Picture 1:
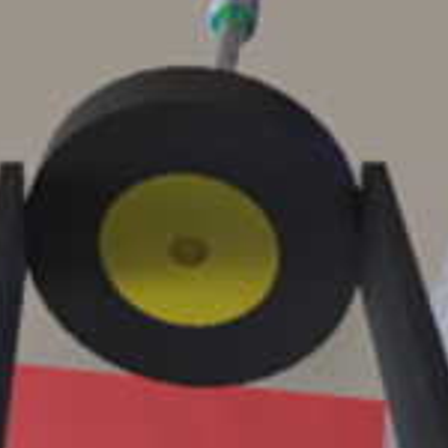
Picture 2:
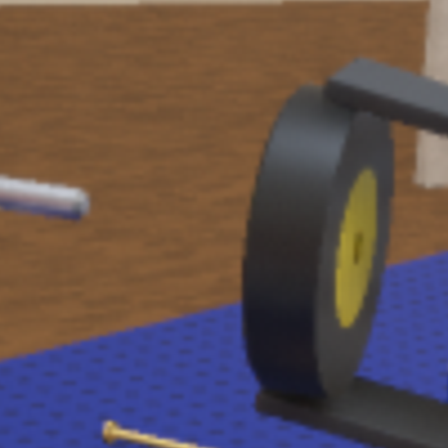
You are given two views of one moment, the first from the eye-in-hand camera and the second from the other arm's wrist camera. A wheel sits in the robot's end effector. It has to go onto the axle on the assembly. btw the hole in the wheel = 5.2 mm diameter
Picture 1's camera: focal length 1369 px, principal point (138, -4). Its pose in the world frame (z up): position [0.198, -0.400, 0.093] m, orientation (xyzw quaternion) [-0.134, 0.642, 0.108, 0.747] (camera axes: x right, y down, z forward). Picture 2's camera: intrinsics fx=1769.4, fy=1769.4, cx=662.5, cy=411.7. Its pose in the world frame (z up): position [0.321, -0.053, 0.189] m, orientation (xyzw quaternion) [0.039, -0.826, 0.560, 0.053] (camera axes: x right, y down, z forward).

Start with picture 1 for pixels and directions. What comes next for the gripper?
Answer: Shift the wheel 0.1 cm left and 0.4 cm away from the camera. Then guide it straight on.

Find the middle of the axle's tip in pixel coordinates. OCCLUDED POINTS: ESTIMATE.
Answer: (210, 126)

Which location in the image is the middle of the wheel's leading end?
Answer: (197, 207)

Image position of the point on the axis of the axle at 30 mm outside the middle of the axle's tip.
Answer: (188, 231)

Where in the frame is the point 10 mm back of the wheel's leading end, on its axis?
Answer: (188, 248)

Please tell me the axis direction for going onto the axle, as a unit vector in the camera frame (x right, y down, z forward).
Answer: [0.15, -0.41, 0.90]

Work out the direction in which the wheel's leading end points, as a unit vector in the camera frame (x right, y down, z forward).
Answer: [0.15, -0.41, 0.90]

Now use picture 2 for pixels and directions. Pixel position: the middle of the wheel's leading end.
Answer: (286, 236)

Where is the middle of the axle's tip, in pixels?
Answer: (85, 206)

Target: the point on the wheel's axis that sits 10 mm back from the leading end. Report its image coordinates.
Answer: (352, 247)

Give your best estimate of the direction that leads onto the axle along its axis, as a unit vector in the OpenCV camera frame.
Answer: [-0.99, -0.15, 0.03]

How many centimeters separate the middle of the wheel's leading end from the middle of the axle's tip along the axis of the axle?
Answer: 2.9 cm

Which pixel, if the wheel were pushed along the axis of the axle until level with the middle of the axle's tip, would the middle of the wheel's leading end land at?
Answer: (94, 207)

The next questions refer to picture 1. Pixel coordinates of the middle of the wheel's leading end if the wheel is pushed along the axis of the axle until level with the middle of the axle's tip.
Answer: (217, 107)
